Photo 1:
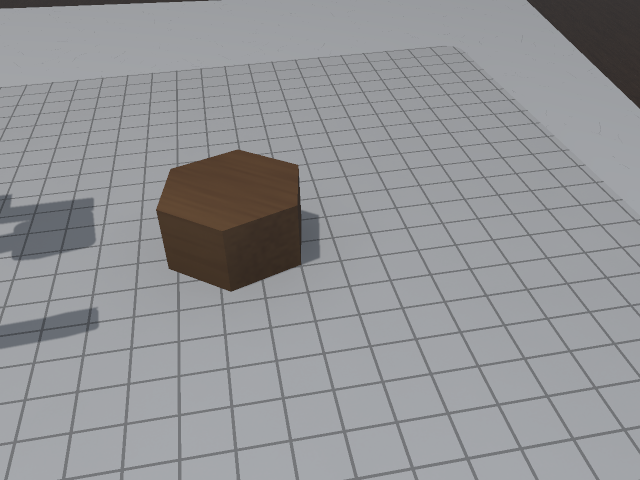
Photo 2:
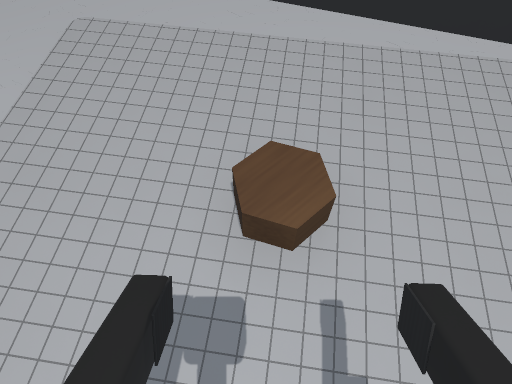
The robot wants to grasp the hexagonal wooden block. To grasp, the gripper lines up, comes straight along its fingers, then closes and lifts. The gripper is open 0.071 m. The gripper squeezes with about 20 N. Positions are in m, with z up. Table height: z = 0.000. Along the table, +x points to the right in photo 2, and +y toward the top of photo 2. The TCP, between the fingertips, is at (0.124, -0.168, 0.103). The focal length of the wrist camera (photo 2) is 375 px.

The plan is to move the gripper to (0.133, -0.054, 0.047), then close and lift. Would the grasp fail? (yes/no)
yes
